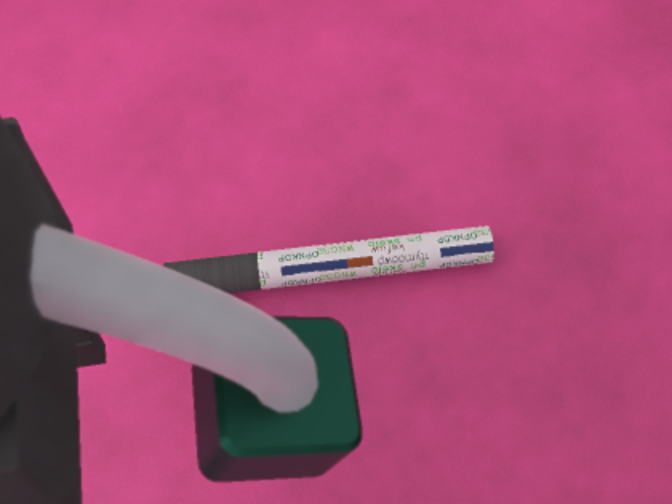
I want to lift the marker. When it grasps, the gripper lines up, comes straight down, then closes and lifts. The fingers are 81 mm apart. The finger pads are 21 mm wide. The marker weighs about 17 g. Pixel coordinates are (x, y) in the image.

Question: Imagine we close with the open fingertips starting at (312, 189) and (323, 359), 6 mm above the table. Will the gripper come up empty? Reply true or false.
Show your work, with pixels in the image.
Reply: Way in: clear.
The fingers overlap it by 10 mm from their tips.
Width at the pads: 16 mm
Once gripped, the pads press on it head-on.
Weight: about 17 g
Center of mass: (328, 262), 5 mm horizontally from the middle of where it's gripped
The pads can hold that.
Answer: false
